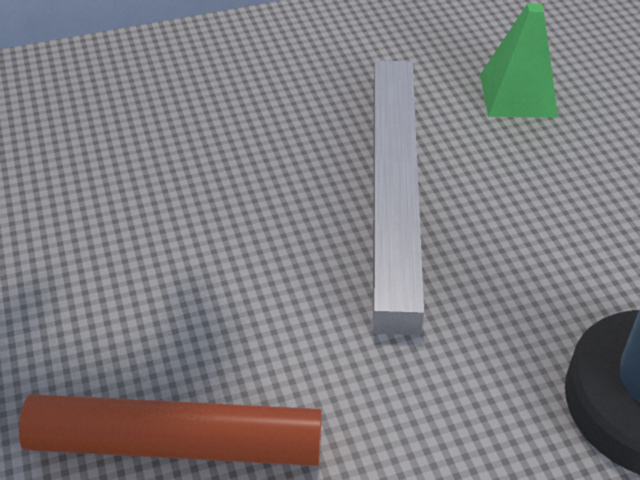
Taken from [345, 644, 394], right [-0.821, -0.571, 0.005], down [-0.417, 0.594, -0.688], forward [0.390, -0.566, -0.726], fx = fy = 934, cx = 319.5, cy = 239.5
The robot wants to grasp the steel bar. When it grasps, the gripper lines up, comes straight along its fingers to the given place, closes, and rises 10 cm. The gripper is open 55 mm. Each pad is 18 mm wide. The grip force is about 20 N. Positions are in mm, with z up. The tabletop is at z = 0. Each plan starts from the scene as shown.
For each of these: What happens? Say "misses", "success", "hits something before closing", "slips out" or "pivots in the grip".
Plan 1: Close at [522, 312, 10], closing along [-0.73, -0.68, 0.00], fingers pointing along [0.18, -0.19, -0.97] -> pivots in the grip
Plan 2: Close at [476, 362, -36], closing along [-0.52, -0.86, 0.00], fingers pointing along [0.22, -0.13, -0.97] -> hits something before closing
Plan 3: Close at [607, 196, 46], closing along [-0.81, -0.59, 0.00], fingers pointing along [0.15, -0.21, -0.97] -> misses
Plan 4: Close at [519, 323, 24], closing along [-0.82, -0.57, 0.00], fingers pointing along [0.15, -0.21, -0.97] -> misses
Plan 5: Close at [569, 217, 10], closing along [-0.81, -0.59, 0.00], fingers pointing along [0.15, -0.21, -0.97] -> pivots in the grip
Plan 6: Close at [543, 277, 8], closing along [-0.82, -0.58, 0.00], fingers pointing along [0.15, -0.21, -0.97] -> success
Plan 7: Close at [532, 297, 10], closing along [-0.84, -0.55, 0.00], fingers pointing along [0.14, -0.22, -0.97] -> success
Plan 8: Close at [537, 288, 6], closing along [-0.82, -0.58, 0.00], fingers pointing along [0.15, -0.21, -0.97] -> success
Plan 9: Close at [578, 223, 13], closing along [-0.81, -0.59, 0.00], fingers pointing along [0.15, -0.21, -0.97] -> pivots in the grip
